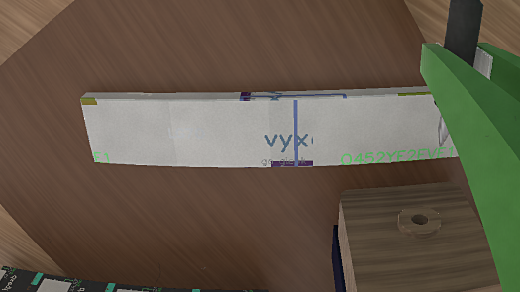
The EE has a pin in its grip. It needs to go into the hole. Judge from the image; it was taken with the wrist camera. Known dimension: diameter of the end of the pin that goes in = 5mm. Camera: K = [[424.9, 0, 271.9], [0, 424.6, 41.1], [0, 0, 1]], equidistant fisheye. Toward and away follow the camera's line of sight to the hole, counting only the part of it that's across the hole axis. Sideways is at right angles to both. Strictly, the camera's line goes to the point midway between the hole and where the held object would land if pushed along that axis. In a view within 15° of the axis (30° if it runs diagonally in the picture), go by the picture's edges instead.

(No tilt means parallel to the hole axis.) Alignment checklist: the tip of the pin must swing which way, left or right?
right
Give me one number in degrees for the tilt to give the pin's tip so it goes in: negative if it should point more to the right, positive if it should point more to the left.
-4°
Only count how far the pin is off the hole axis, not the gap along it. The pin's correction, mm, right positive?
-3 mm
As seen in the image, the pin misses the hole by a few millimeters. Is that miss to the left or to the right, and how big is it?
To the right, 3 mm
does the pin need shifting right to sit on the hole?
no
